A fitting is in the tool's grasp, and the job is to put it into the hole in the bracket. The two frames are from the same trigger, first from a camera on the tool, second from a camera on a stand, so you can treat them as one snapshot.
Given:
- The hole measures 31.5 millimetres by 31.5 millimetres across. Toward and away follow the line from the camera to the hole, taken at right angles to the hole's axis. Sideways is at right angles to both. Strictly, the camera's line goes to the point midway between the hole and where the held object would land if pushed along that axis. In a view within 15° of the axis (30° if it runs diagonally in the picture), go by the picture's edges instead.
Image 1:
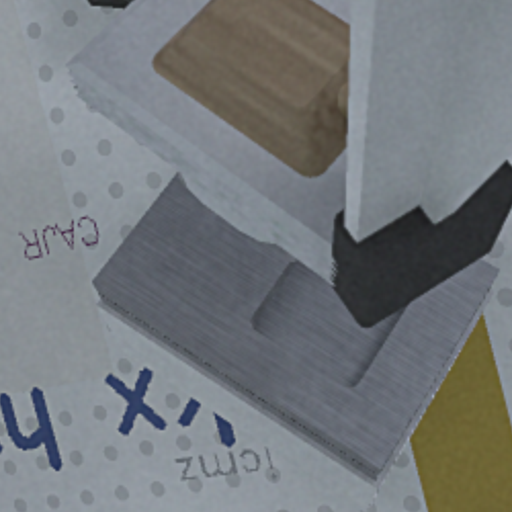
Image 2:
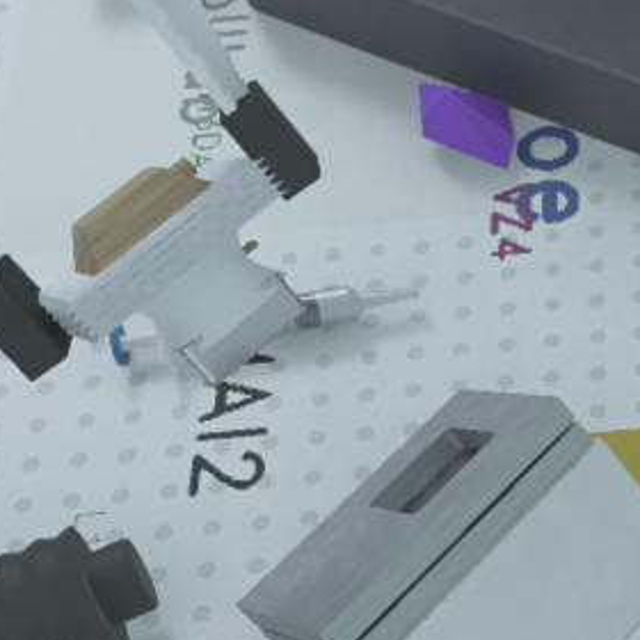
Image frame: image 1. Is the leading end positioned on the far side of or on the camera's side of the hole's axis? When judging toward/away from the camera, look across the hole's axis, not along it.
Far side
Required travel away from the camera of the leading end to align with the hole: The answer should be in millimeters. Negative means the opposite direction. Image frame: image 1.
-8.2
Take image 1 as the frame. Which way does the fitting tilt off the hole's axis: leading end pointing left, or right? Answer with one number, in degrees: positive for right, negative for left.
0
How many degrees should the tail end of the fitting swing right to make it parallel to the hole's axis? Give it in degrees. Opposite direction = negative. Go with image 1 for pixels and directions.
0
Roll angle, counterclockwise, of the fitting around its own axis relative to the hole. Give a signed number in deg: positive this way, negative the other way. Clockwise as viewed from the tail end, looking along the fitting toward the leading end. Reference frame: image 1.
-6
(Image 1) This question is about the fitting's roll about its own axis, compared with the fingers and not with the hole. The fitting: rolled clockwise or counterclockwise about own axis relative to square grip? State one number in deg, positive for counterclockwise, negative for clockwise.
+19
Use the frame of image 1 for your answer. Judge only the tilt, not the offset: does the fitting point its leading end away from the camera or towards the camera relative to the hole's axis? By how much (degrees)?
0 degrees
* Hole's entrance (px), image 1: (332, 307)
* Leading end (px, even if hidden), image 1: (281, 172)
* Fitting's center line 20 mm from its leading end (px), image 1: (279, 122)
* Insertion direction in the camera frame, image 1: [0.01, 0.43, 0.90]
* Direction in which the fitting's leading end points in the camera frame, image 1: [0.01, 0.43, 0.90]
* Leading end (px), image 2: (246, 343)
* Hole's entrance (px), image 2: (432, 469)
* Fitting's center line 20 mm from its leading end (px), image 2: (193, 283)
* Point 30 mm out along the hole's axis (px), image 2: (361, 387)
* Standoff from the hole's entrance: 58.4 mm
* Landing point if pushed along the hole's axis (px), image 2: (391, 508)
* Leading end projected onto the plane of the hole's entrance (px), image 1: (284, 275)
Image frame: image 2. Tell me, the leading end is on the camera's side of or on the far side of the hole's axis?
Camera's side
